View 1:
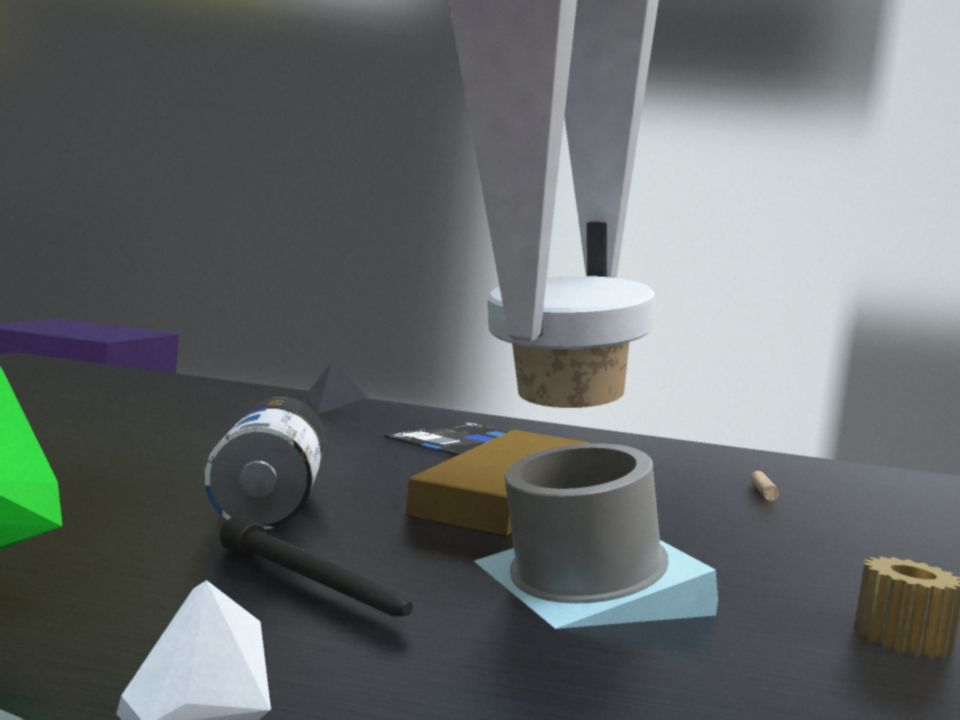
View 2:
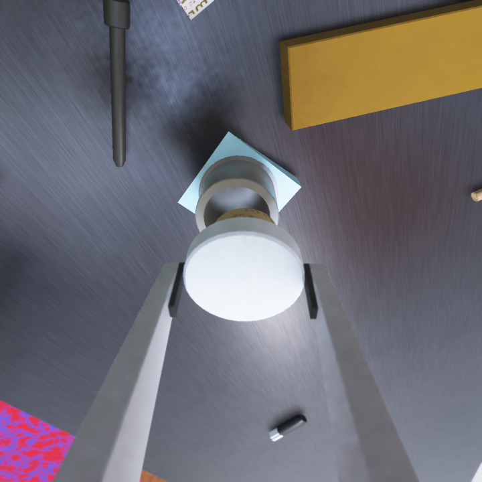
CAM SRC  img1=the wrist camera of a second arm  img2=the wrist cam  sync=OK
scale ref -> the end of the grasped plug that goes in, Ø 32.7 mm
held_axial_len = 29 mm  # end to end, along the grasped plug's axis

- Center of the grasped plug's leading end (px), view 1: (570,391)
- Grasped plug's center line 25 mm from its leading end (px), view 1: (569,305)
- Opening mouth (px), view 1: (577,467)
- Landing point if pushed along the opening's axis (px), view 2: (245,216)
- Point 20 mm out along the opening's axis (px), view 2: (235,238)
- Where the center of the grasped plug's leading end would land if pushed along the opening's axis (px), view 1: (578,461)
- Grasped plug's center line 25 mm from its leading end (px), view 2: (243,275)
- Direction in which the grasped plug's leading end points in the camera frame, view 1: [0.04, 0.96, 0.27]

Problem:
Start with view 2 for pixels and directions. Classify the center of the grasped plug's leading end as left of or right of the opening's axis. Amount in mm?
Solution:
Right, 4.2 mm

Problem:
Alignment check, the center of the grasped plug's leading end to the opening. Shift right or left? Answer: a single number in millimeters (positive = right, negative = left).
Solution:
-4.2
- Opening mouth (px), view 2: (236,218)

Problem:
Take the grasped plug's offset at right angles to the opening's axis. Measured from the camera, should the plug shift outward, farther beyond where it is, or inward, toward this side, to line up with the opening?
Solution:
Outward

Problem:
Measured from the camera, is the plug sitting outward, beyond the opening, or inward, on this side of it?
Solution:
Inward
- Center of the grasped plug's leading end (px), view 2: (245,237)

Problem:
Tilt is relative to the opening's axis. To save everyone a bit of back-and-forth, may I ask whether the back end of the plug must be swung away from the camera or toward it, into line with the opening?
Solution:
Toward

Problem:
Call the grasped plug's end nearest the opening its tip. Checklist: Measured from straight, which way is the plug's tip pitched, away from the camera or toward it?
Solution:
The tip is pitched 6.3° toward the camera.
